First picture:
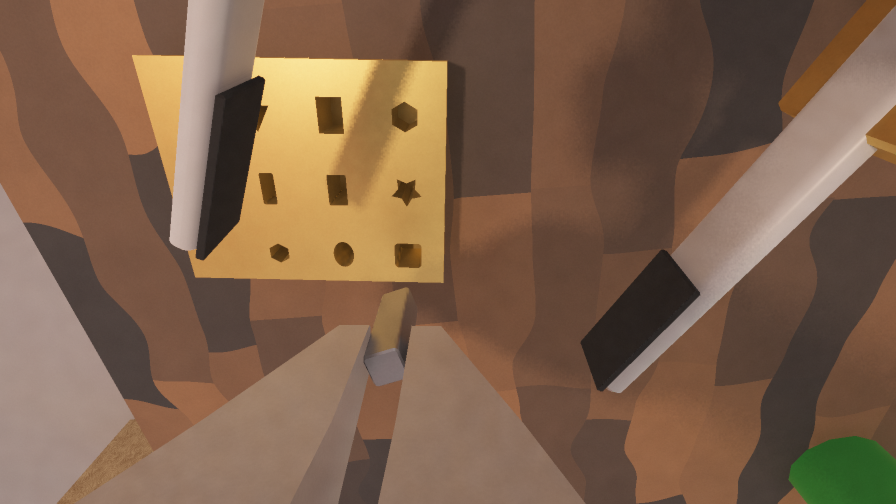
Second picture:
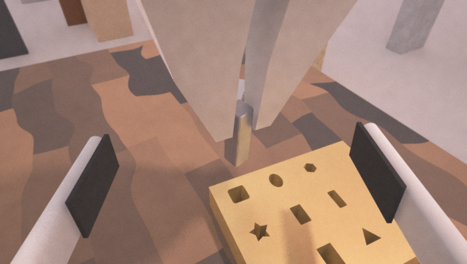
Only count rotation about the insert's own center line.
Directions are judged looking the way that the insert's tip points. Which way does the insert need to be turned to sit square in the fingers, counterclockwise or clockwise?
clockwise
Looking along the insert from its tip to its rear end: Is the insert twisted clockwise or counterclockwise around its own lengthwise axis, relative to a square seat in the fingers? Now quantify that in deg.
clockwise, 20 deg
